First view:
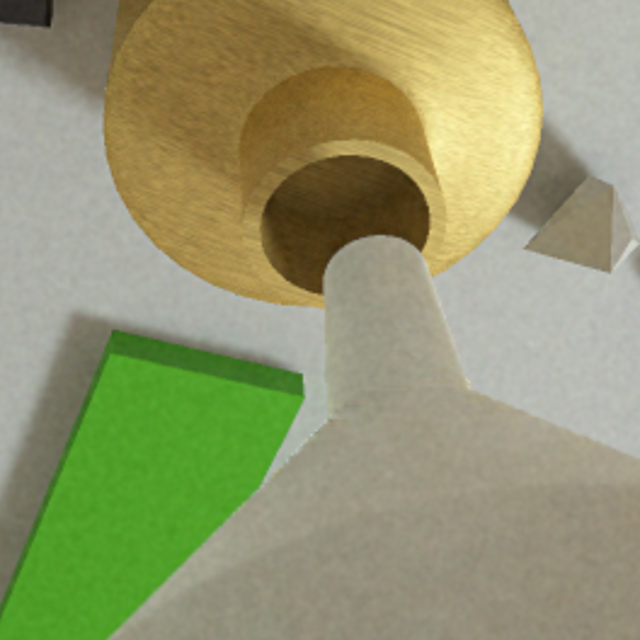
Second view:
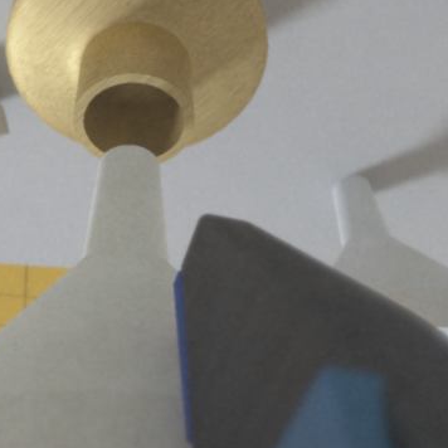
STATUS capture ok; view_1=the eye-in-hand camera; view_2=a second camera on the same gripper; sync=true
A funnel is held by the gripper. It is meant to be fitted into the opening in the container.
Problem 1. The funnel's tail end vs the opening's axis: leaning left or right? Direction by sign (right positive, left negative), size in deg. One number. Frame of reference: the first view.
0
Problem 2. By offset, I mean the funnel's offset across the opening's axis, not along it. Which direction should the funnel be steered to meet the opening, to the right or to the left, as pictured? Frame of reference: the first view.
It should be steered to the left.
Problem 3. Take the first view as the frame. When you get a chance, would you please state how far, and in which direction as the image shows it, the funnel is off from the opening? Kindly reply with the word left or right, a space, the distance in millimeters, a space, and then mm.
right 2.2 mm
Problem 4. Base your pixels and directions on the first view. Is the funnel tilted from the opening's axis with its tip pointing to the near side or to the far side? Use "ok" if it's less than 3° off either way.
ok
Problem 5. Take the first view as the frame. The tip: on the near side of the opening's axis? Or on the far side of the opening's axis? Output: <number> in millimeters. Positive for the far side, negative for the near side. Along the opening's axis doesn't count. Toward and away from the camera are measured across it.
+0.2
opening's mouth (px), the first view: (346, 228)
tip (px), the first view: (376, 278)
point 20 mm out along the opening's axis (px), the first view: (365, 343)
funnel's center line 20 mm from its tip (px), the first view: (400, 409)
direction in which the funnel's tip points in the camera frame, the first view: [-0.19, -0.52, 0.83]
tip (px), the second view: (129, 168)
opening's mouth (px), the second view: (133, 123)
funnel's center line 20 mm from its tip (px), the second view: (125, 255)
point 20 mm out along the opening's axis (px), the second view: (131, 201)
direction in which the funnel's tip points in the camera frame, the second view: [0.03, -0.69, 0.72]
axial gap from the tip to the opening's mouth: 9.8 mm
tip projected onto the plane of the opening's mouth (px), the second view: (130, 132)
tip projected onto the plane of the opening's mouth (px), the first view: (366, 226)
